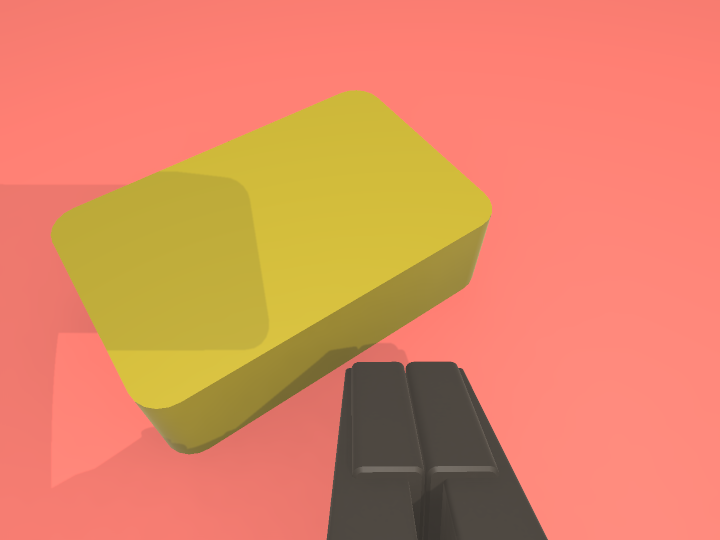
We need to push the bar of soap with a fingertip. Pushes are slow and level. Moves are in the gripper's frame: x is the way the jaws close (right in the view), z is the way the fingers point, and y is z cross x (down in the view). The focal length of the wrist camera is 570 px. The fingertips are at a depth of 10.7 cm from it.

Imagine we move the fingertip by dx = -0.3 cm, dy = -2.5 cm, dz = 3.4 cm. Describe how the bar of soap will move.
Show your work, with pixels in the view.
The push goes from (403, 417) to (381, 241).
In the view, it goes mostly up.
The center of mass is at (282, 251).
The push's line passes right of the center of mass.
Pushing up, right of the center of mass, turns it counterclockwise.
Answer: It slides, and turns counterclockwise by about 30° (seen from above).
